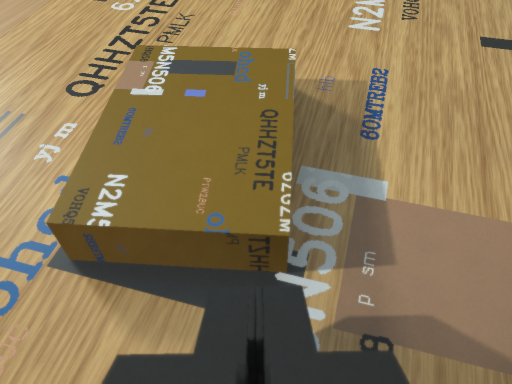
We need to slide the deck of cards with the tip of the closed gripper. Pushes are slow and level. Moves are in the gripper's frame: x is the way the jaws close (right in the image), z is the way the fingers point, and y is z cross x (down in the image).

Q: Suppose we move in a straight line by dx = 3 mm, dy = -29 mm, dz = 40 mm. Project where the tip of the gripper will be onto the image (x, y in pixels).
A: (265, 180)

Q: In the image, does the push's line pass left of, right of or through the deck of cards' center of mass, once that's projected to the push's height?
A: Right of it

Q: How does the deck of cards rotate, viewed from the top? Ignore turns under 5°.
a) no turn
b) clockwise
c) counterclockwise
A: c

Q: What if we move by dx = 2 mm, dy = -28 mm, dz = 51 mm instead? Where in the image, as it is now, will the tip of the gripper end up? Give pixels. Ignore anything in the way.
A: (261, 178)

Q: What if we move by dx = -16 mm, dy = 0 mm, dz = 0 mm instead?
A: (193, 326)

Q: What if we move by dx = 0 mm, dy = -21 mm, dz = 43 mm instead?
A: (256, 204)
